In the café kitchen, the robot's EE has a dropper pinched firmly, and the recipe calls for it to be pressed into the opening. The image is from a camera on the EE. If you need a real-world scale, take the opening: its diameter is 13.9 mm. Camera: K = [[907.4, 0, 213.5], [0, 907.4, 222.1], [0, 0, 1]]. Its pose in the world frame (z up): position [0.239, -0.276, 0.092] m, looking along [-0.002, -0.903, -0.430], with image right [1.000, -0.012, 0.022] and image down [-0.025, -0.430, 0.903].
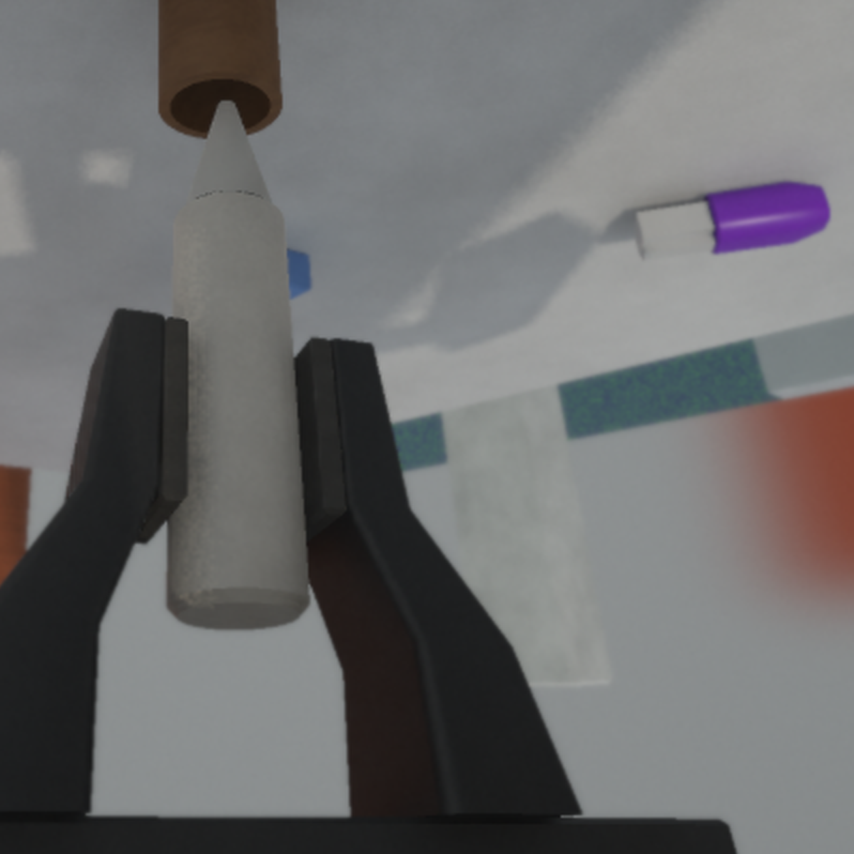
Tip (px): [226, 106]
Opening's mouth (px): [220, 107]
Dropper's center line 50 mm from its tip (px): [234, 466]
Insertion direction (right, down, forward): [-0.02, -0.90, 0.43]
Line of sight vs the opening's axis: 57.3°
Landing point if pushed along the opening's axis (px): [226, 98]
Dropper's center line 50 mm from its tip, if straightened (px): [239, 488]
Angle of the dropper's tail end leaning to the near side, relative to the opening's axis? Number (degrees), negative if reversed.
10.1
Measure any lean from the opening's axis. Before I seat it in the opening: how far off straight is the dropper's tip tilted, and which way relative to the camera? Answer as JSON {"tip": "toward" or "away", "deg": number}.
{"tip": "away", "deg": 10.1}
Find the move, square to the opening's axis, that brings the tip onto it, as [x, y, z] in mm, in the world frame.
[-0.8, -2.4, 0.0]
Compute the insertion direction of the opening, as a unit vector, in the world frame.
[0.00, 0.00, -1.00]
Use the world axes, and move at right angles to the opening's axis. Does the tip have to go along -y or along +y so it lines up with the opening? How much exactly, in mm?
-y, 2.4 mm
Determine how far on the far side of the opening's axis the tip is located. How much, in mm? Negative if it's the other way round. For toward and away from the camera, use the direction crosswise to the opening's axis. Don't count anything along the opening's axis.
-2.3
